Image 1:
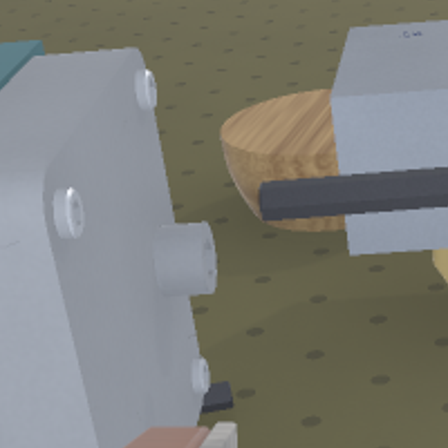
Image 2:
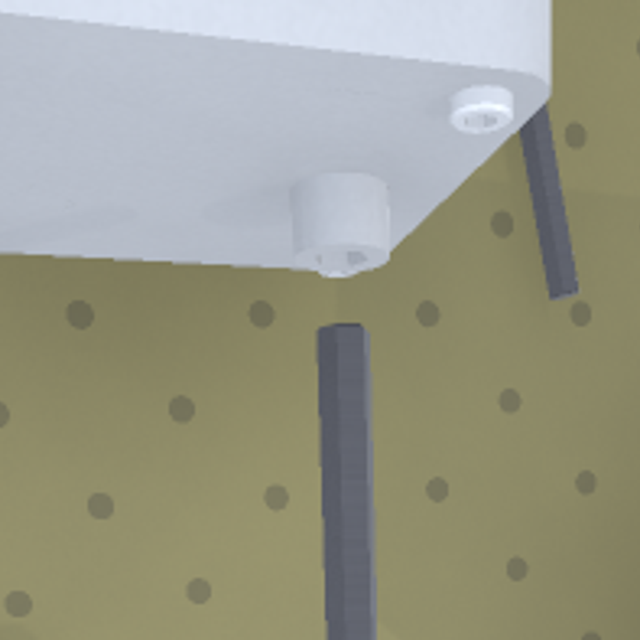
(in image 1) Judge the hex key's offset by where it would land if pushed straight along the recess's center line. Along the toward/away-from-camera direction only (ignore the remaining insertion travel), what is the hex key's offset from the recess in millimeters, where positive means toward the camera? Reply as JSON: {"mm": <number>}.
{"mm": 5.6}

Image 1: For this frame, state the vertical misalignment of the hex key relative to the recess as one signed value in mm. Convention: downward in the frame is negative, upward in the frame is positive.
+6.9 mm
